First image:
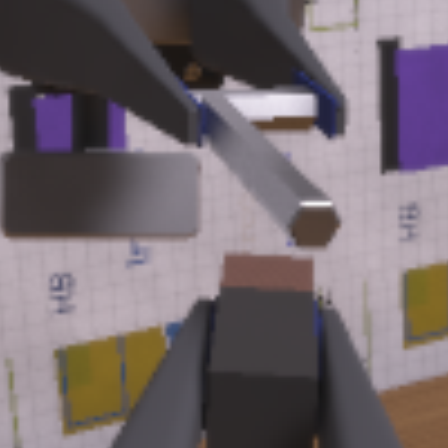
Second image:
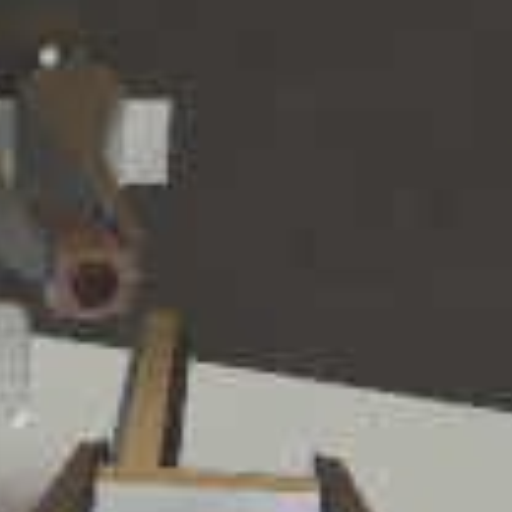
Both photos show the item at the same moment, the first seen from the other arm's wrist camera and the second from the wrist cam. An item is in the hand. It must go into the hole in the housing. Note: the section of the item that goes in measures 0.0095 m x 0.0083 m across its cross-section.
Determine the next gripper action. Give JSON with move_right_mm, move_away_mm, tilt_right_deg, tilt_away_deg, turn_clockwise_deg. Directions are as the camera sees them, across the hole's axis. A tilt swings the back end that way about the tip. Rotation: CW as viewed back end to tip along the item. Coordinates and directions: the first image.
{"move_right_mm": -7.7, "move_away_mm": 3.2, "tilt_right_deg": 19, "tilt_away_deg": 3, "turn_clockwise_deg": 1}
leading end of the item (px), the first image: (315, 226)
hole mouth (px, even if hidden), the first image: (266, 290)
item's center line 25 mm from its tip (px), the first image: (266, 174)
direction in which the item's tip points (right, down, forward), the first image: [0.25, 0.34, -0.91]
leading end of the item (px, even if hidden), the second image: (163, 334)
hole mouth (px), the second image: (95, 284)
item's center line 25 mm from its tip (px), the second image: (154, 390)
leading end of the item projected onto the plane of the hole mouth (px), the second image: (134, 302)
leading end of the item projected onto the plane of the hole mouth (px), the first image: (318, 270)
